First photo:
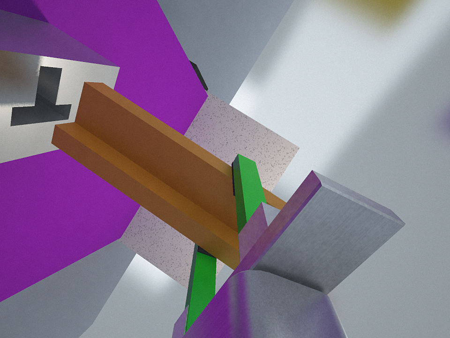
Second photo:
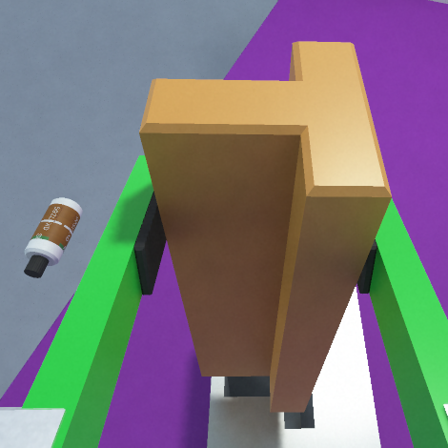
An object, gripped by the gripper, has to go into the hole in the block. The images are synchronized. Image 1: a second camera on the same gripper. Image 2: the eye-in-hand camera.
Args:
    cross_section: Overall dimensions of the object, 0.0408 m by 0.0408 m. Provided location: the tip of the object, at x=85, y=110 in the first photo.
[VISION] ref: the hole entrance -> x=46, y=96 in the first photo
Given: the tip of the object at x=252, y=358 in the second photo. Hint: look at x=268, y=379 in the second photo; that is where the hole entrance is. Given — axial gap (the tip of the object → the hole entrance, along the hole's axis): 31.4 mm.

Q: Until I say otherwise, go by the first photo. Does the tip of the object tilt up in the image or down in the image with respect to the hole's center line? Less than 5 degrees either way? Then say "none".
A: none
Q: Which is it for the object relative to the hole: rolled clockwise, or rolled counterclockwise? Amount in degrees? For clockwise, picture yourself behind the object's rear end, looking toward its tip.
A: 0 degrees
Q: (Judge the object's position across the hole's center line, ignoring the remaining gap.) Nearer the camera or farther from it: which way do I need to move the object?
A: Farther from it.
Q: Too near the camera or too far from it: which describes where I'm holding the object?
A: Too near the camera.
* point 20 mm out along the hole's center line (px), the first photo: x=69, y=111
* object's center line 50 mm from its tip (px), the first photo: x=146, y=151
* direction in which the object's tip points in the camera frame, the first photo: [-0.83, -0.55, 0.08]
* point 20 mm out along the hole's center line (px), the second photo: x=269, y=366
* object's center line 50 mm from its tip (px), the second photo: x=253, y=310
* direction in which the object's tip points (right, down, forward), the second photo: [-0.03, 0.66, 0.75]
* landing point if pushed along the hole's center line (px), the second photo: x=252, y=380
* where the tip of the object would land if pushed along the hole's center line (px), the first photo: x=48, y=86
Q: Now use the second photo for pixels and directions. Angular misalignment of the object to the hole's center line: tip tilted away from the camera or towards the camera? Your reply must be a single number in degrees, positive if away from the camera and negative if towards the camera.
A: 0
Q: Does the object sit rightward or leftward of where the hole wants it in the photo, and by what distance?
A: Leftward, 7.4 mm
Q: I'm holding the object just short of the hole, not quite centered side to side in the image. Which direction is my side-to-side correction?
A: Rightward.
